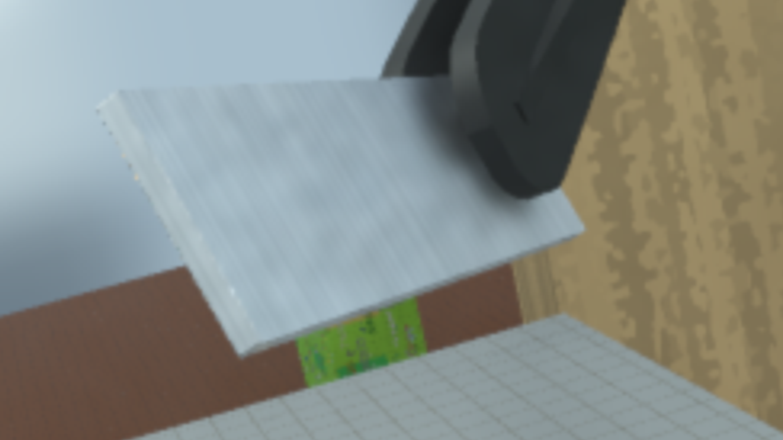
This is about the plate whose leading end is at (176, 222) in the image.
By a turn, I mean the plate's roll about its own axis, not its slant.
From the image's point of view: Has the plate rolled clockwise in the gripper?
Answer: no
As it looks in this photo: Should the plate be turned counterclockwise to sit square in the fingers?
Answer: no
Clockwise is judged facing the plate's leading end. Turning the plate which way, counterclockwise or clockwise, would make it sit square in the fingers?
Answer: clockwise
